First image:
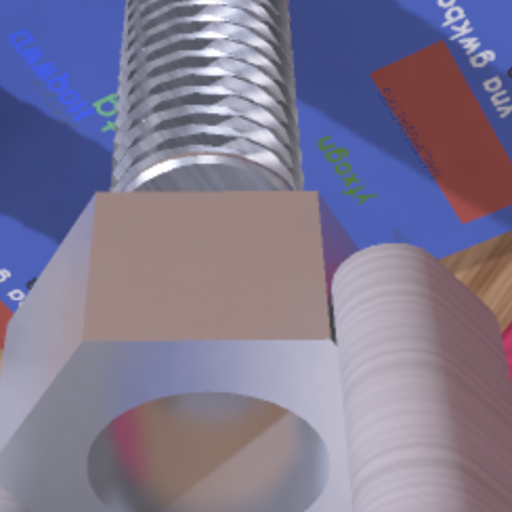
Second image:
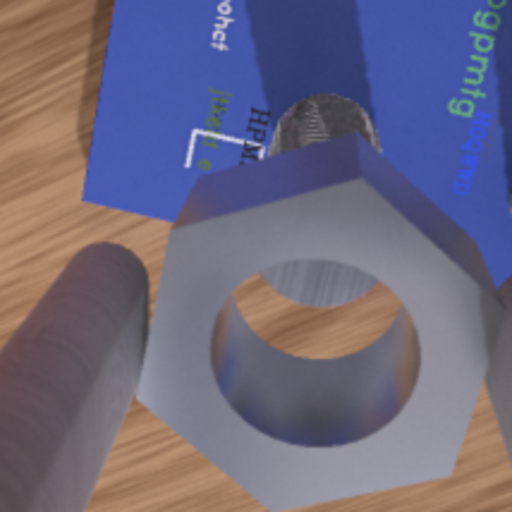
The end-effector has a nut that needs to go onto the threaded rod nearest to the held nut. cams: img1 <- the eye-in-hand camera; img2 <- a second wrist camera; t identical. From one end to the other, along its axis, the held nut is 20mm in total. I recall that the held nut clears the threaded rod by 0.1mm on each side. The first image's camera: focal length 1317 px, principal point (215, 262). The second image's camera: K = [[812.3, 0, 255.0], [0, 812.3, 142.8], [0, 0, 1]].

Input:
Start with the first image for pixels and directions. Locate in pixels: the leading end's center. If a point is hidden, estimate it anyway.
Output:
(208, 320)

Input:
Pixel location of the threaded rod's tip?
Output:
(207, 233)

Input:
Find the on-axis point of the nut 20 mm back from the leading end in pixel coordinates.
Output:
(208, 467)

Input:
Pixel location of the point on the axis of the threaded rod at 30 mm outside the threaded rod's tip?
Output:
(208, 434)

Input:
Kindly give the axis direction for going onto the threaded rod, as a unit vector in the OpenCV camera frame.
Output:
[-0.01, -0.70, 0.72]

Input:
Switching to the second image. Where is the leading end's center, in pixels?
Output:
(317, 281)

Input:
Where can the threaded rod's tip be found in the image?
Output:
(320, 242)

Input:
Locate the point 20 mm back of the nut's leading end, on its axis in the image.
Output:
(314, 354)

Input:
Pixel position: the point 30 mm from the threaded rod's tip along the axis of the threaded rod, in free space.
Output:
(315, 336)

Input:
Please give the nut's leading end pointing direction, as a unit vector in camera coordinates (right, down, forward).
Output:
[0.09, -0.26, 0.96]

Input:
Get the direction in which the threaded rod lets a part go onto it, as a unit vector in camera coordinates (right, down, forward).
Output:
[0.10, -0.26, 0.96]

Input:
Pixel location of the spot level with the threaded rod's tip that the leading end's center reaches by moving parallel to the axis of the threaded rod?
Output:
(319, 242)

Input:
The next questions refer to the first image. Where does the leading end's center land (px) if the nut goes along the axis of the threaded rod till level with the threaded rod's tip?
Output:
(208, 233)

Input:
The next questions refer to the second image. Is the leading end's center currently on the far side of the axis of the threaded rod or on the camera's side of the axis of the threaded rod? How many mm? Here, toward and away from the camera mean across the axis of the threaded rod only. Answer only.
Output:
0.0 mm

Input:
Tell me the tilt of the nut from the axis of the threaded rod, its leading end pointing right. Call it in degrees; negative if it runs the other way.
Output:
0

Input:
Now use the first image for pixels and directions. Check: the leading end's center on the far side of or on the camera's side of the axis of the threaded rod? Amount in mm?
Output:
Camera's side, 0.1 mm

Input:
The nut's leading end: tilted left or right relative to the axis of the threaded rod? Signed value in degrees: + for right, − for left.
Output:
0
